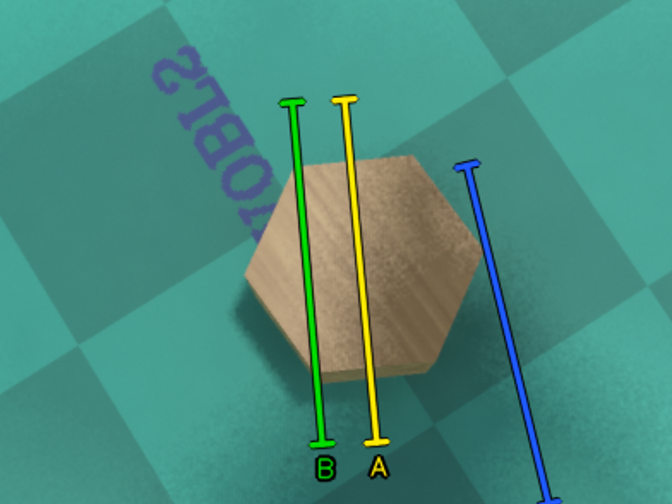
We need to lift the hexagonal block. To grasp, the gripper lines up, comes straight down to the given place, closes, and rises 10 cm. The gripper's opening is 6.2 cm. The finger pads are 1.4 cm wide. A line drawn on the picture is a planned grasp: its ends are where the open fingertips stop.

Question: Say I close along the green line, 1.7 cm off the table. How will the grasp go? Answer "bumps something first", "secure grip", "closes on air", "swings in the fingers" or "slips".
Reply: secure grip
